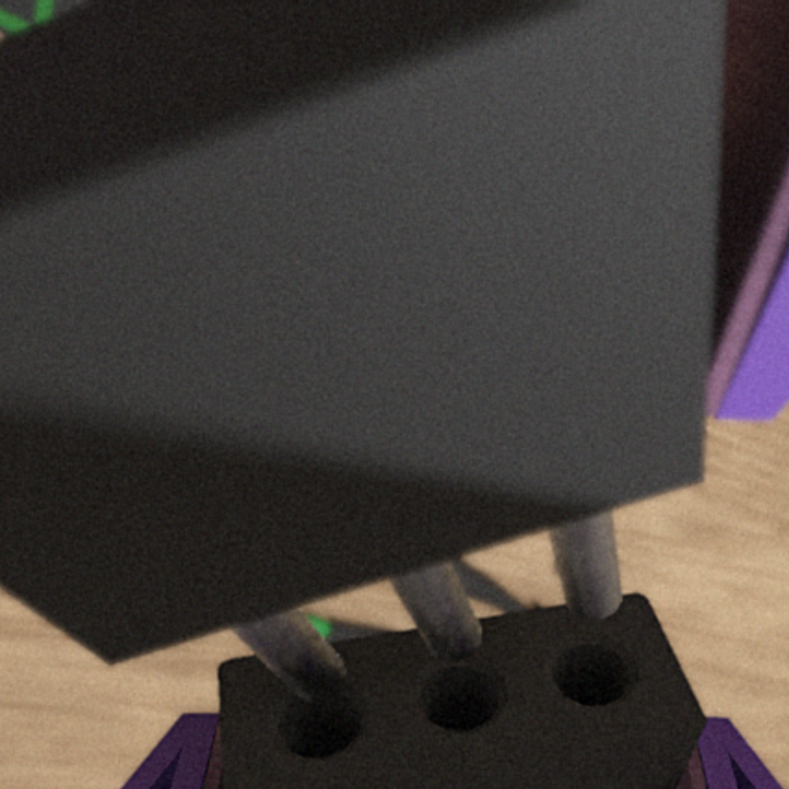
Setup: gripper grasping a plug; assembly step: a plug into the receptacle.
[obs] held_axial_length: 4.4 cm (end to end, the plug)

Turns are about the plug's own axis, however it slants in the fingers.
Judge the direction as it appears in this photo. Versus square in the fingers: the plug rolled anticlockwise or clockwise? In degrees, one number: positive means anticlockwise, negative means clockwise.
2

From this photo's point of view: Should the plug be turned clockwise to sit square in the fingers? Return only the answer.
Yes

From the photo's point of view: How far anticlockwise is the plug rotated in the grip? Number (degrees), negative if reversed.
2

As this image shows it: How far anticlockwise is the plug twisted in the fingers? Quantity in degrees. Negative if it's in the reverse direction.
2

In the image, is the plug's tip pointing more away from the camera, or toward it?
Away
